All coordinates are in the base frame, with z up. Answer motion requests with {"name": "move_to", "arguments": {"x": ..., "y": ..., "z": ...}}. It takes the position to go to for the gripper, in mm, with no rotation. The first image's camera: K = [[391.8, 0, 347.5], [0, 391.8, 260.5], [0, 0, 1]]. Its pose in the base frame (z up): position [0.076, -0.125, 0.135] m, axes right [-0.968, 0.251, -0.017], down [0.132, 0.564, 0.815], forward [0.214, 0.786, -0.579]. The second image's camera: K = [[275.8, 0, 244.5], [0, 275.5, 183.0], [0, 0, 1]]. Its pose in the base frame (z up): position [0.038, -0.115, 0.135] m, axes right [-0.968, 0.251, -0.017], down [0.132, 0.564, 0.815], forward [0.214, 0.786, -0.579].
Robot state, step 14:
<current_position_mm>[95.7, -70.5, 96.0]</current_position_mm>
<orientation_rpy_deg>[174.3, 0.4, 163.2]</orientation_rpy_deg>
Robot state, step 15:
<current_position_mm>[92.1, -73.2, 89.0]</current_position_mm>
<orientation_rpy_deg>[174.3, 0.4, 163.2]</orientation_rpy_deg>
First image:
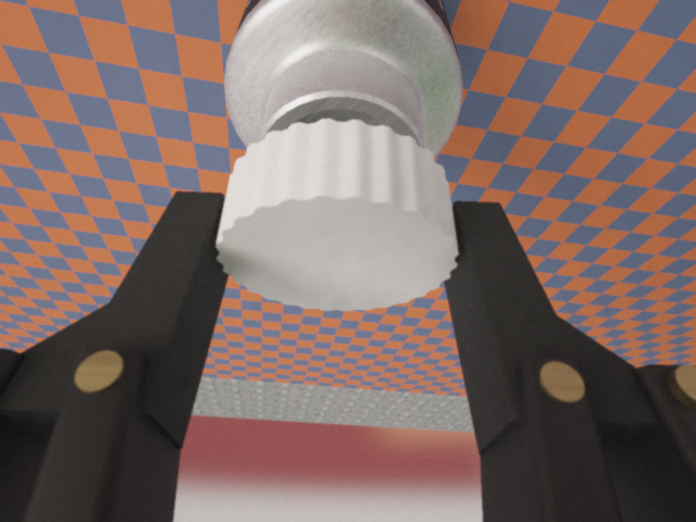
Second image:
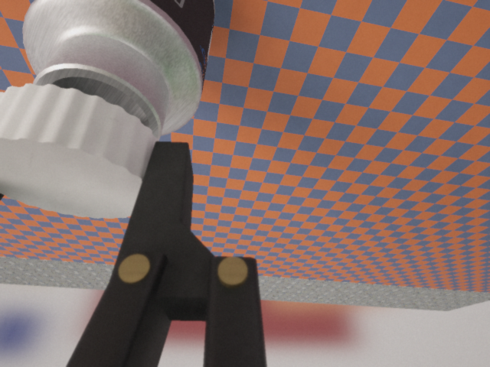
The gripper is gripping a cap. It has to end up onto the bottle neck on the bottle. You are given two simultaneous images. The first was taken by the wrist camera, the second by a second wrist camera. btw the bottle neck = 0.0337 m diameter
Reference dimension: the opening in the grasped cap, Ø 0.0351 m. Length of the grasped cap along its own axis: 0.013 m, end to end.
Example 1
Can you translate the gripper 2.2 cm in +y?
{"name": "move_to", "arguments": {"x": 92.1, "y": -51.2, "z": 89.0}}
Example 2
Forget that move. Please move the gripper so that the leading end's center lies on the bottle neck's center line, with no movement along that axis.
{"name": "move_to", "arguments": {"x": 92.4, "y": -72.2, "z": 89.0}}
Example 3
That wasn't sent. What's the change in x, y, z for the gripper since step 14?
[-3.6, -2.7, -7.0]
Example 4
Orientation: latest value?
[174.3, 0.4, 163.2]
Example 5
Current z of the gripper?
89.0 mm
